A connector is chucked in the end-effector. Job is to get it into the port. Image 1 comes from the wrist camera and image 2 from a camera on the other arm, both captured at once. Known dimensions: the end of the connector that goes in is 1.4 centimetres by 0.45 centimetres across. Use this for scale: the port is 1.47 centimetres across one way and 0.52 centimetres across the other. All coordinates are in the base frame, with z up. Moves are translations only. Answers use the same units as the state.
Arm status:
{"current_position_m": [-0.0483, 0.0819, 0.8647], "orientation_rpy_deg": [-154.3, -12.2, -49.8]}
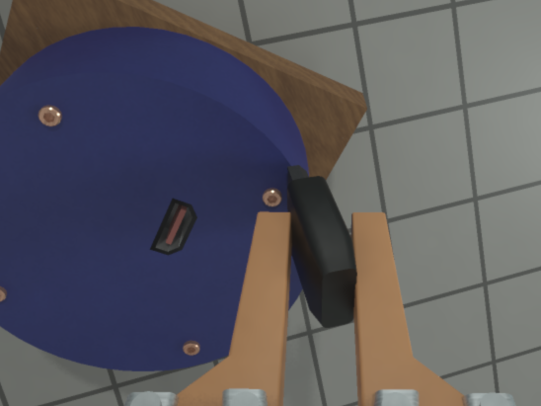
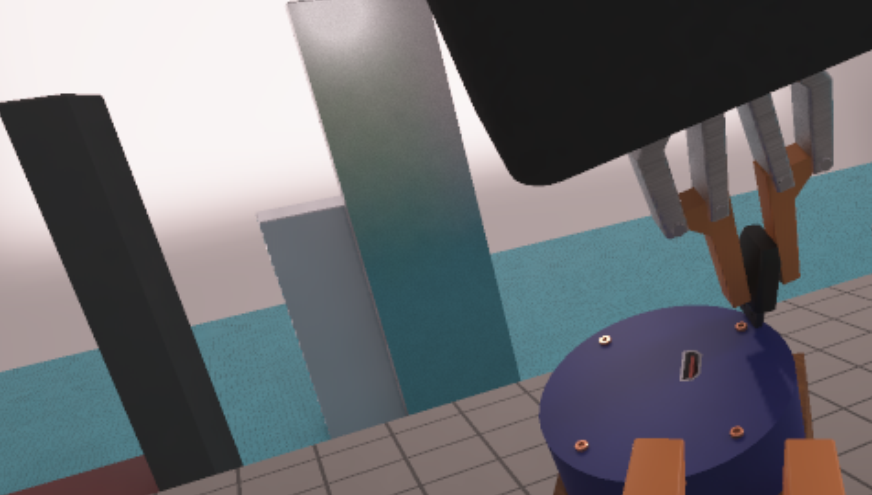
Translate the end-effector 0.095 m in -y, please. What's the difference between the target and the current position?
[0.0000, -0.0950, 0.0000]
